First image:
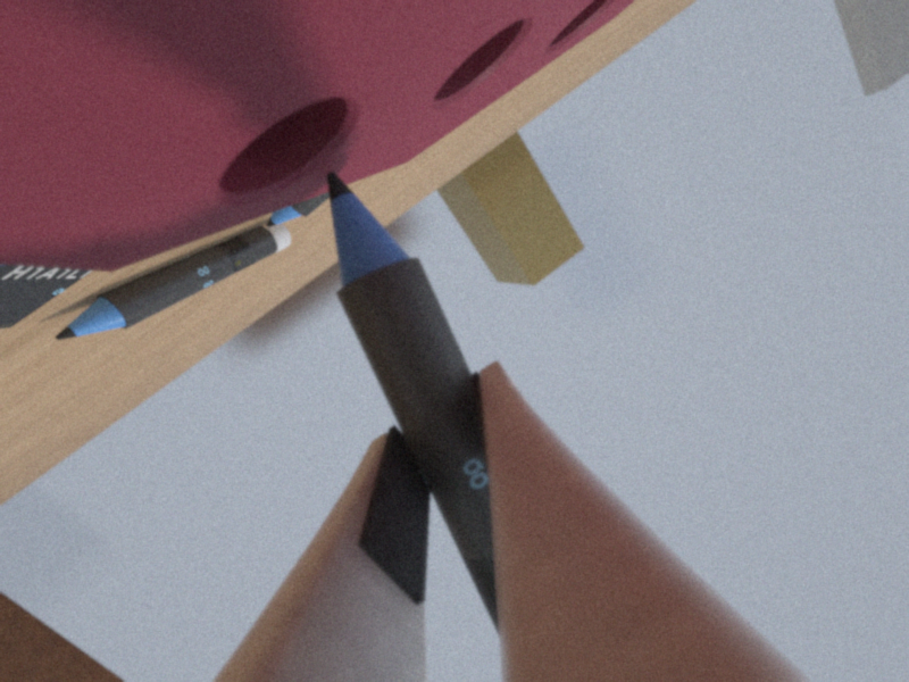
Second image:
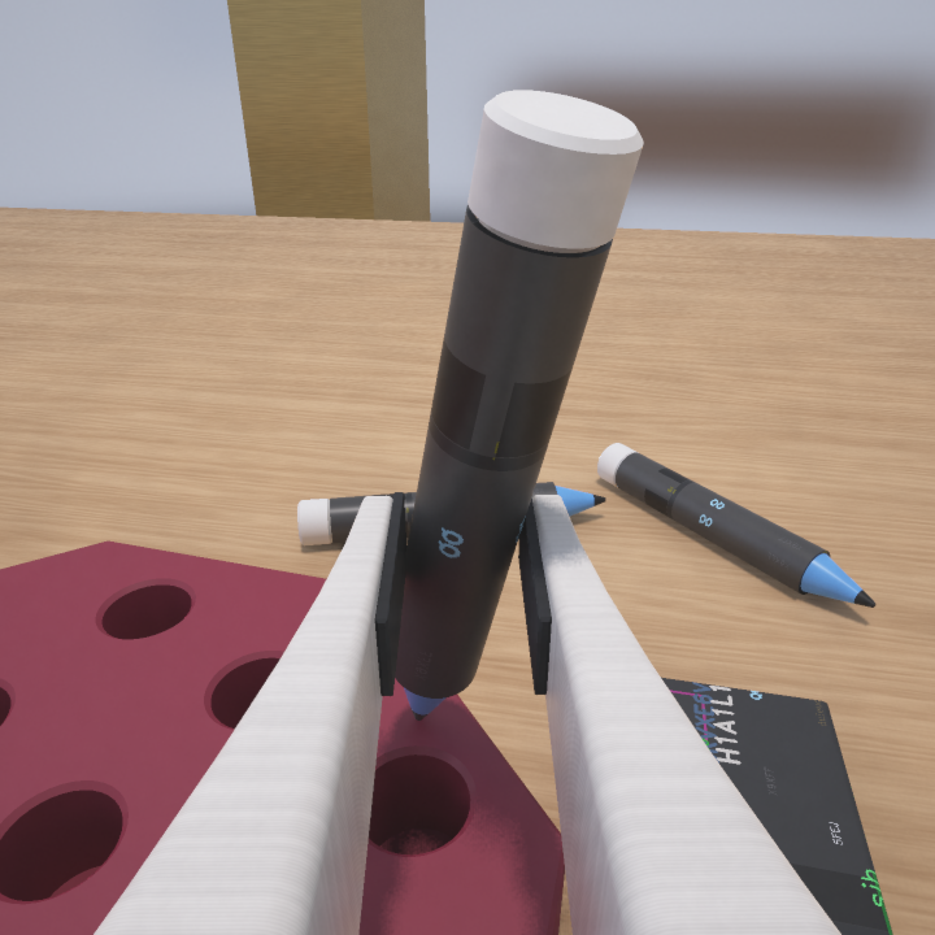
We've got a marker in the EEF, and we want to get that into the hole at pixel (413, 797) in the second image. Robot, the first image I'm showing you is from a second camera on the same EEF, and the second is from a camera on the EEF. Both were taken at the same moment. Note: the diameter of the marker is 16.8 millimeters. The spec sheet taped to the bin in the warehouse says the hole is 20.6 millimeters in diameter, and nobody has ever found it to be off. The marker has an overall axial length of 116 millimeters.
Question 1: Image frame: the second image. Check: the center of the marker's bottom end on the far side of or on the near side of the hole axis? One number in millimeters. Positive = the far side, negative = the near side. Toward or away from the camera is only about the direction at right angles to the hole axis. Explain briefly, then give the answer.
The second image: leading end at x=418, y=716, hole at x=413, y=797
The first image: leading end at x=330, y=174, hole at x=292, y=155
Let g be the gap along the axis, d the offset away from the second image's camera, and s the offset to the right in the second image
s ≈ 1.8 mm
In the second image it looks 14.8 mm out along the axis: 0.6 g + 0.8 d - 0.01 s = 14.8
In the first image it looks 5.8 mm out along the axis: 0.95 g + 0.29 d + 0.09 s = 5.8
Solving: g = 0.4 mm, d = 18.2 mm
Answer: 18.2
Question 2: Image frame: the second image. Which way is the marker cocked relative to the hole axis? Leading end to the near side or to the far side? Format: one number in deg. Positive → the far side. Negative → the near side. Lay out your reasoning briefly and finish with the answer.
Leading end at x=418, y=716
50 mm back along its center line: x=459, y=550
If it were straight, that would be at x=408, y=507
The difference has a component of 36.7 px to the near side
At about 3.38 px/mm, that's 36.7 / 3.38 = 10.9 mm
Its back end leans asin(10.9 / 50) = 13° that way, so its leading end points to the far side
Answer: 13
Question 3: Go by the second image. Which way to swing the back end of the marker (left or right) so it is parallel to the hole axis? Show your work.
Leading end at x=418, y=716
50 mm back along its center line: x=459, y=550
If it were straight, that would be at x=408, y=507
The difference has a component of 46.5 px right
At about 6.07 px/mm, that's 46.5 / 6.07 = 7.7 mm
Its back end leans asin(7.7 / 50) = 9° that way, so its leading end points left
Answer: Left
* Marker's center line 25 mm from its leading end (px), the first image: x=388, y=298
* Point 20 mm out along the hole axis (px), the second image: x=409, y=719
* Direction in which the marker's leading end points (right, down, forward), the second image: [-0.17, 0.75, 0.64]
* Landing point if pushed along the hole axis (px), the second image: x=418, y=718
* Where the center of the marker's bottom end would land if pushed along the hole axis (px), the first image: x=329, y=172
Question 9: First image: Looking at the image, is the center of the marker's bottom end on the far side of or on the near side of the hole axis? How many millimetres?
Far side, 18.1 mm
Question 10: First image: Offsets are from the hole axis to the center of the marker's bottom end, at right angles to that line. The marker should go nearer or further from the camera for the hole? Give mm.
Nearer, 18.1 mm.
